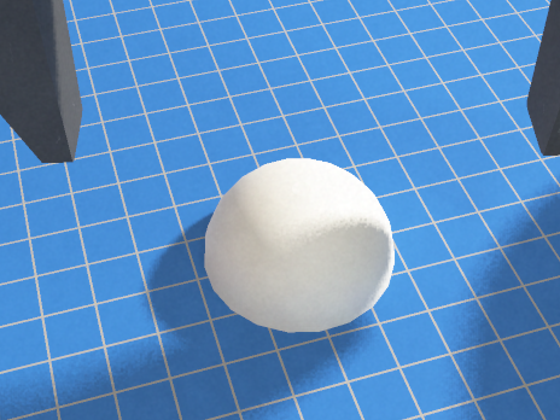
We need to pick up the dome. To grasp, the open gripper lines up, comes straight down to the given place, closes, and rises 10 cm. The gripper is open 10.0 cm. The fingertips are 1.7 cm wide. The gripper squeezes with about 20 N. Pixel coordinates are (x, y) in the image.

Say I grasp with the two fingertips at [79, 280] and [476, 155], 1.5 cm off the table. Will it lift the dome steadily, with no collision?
No.
